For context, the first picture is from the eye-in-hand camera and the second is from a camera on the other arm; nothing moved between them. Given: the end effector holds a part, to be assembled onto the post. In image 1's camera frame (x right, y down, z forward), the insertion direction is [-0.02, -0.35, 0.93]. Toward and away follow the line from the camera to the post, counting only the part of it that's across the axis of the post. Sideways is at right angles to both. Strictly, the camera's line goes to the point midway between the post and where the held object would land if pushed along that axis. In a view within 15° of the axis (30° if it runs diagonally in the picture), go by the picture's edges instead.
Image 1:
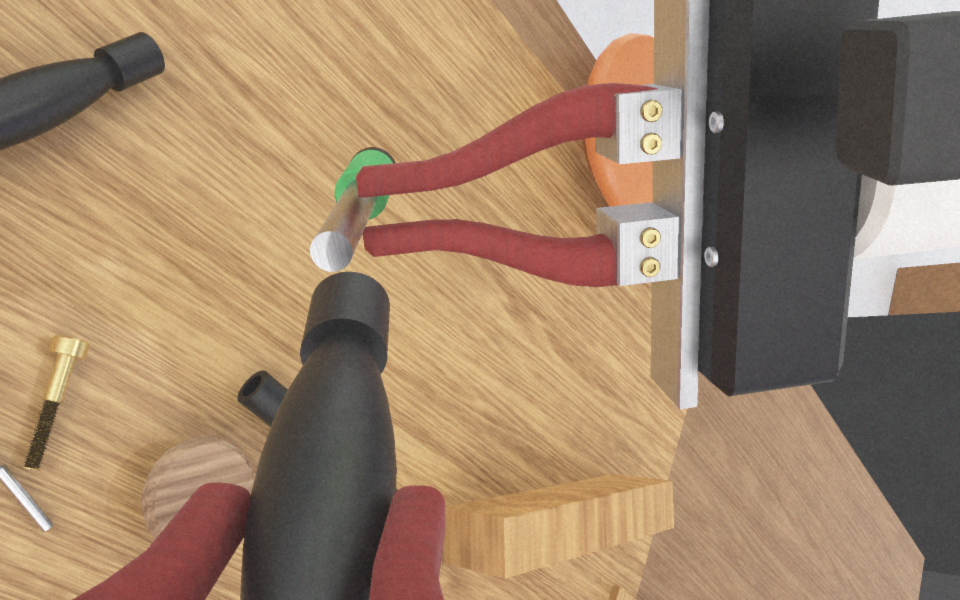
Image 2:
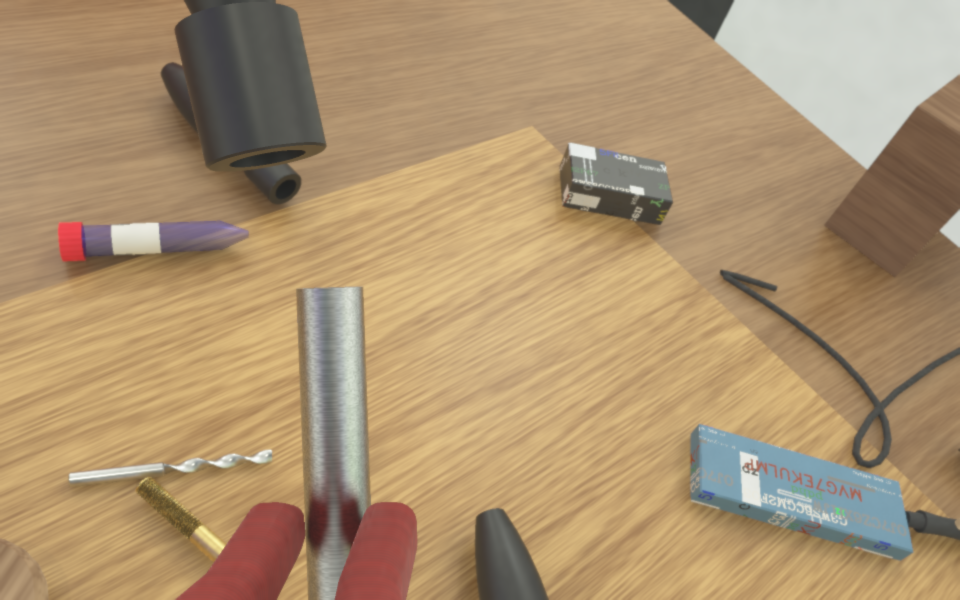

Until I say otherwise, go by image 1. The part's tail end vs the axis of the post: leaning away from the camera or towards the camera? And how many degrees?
Away, 8°

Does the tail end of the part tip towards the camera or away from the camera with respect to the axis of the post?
Away

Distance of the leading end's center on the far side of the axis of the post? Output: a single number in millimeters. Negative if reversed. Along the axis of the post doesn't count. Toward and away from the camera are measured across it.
3

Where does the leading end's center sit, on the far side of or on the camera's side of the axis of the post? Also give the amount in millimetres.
Far side, 3 mm

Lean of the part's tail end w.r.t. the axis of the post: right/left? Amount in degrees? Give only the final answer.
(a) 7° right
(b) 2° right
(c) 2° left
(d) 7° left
a

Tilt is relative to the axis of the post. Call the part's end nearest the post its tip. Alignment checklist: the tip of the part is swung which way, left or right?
left

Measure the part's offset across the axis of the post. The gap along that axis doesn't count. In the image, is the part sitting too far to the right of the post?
Yes
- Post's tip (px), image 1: (331, 251)
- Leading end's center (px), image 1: (350, 305)
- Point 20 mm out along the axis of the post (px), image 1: (315, 282)
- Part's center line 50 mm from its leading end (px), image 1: (326, 484)
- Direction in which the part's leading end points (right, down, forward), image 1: [-0.07, -0.51, 0.86]
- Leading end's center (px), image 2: (268, 158)
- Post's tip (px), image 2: (329, 287)
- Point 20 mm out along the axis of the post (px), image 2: (324, 140)
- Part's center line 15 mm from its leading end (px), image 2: (241, 42)
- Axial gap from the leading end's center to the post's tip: 17 mm
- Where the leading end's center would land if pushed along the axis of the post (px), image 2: (273, 290)
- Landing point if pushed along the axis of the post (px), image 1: (361, 277)
